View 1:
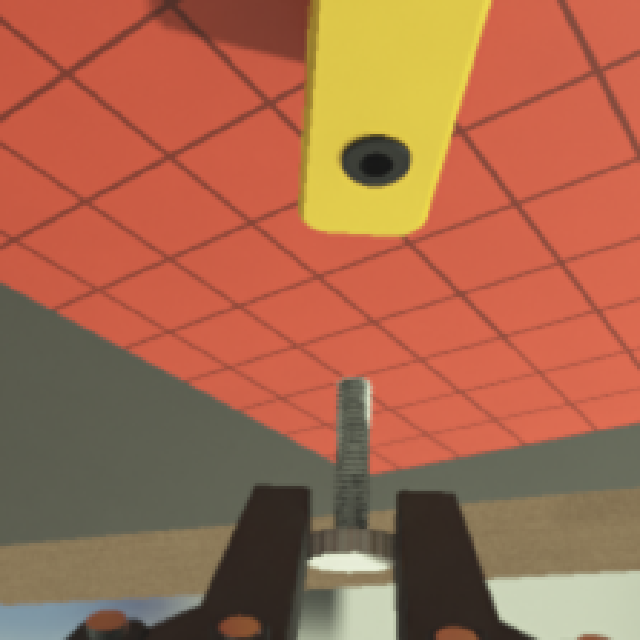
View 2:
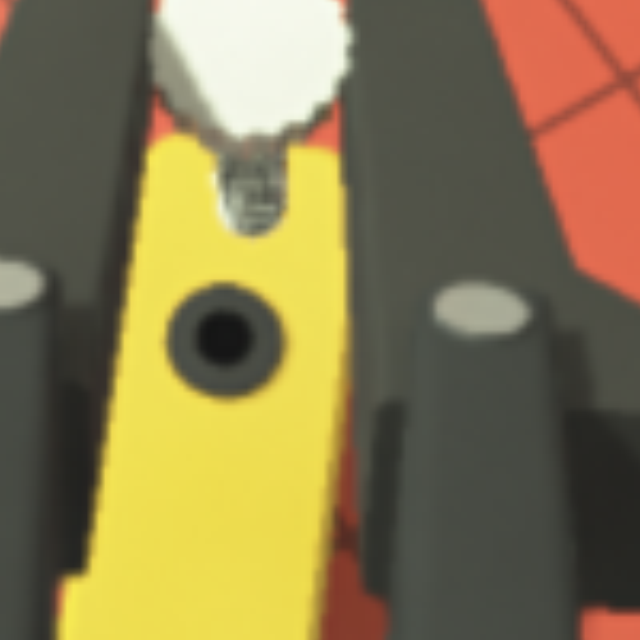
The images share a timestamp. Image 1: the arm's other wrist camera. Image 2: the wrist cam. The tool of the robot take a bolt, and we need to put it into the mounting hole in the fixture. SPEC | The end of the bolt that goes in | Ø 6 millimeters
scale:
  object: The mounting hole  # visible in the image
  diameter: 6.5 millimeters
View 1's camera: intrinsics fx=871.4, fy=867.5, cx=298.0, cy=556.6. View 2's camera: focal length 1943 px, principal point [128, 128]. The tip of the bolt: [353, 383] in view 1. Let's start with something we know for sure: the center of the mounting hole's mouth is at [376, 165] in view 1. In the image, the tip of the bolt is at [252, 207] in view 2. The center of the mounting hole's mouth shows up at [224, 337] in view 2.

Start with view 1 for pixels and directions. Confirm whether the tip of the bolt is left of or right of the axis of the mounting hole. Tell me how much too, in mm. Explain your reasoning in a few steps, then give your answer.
Leading end at [353, 383], mounting hole at [376, 165]
Gap along the axis ≈ 44.0 mm
Pushed straight in, it lands at [360, 161]
Its miss has a component of 15.2 px left
Scale that way ≈ 5.51 px/mm
Offset = 15.2 / 5.51 = 2.8 mm
So: left, 2.8 mm
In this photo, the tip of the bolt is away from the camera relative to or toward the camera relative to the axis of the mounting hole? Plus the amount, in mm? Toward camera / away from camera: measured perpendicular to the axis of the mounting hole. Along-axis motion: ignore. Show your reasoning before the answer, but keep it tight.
View 1: leading end at [353, 383], mounting hole at [376, 165]
View 2: leading end at [252, 207], mounting hole at [224, 337]
Let g be the gap along the axis, d the offset away from view 1's camera, and s the offset to the right in view 1
s ≈ -2.8 mm
In view 1 it looks 33.7 mm out along the axis: 0.78 g + 0.62 d + 0.01 s = 33.7
In view 2 it looks 11.0 mm out along the axis: 0.28 g + 0.96 d + 0.06 s = 11.0
Solving: g = 44.3 mm, d = -1.3 mm
So: toward, 1.3 mm
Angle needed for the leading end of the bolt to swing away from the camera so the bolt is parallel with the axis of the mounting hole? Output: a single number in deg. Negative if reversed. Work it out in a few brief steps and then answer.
Leading end at [353, 383]
30 mm back along its center line: [351, 555]
If it were straight, that would be at [348, 554]
The difference has a component of 1.4 px away from the camera
At about 1.54 px/mm, that's 1.4 / 1.54 = 0.9 mm
Its back end leans asin(0.9 / 30) = 2° that way, so its leading end points toward the camera
So: 2
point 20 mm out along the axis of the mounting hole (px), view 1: [373, 262]
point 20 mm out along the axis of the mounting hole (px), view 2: [222, 280]
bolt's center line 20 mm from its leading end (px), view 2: [249, 109]
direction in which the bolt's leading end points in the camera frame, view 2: [0.07, 0.41, 0.91]
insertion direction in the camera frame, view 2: [0.05, 0.38, 0.92]
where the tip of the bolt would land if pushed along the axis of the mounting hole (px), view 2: [249, 349]
